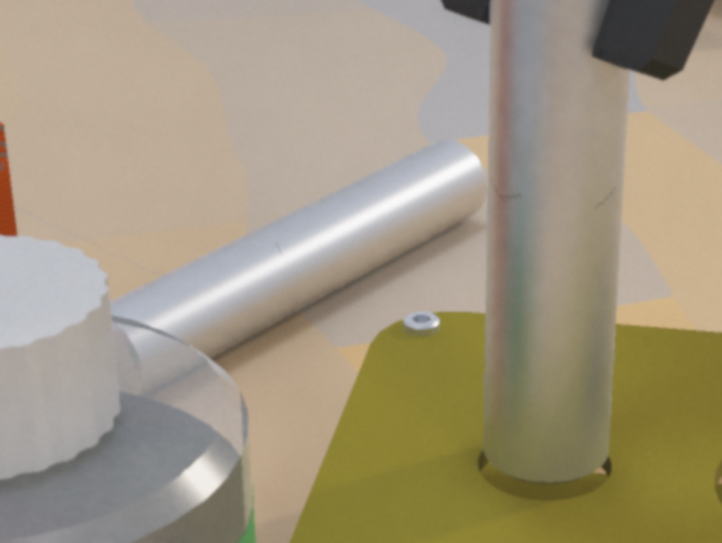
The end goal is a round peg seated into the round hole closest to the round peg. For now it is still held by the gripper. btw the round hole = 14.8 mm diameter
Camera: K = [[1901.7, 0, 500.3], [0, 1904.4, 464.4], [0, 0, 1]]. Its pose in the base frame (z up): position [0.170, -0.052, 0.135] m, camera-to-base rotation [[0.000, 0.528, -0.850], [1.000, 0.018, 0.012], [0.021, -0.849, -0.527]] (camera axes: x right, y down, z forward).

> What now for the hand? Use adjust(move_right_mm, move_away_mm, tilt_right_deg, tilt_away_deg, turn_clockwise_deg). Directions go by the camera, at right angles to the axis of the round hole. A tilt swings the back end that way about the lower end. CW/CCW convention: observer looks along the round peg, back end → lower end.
adjust(-0.1, 0.1, 0, 0, 0)
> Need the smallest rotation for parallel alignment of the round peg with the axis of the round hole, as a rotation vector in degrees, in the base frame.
[0, 0, 0]
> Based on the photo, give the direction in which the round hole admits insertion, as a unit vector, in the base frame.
[0.00, 0.00, -1.00]
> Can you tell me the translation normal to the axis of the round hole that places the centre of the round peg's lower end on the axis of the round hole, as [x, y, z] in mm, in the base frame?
[-0.1, -0.1, 0.0]
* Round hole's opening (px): [544, 464]
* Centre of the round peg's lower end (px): [545, 453]
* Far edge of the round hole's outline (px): [546, 429]
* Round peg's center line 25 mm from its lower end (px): [553, 246]
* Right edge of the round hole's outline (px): [611, 466]
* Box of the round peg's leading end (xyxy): [489, 424, 602, 483]
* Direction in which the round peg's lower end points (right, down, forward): [-0.02, 0.85, 0.53]
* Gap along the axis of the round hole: 1.4 mm
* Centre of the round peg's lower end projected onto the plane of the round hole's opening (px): [545, 464]
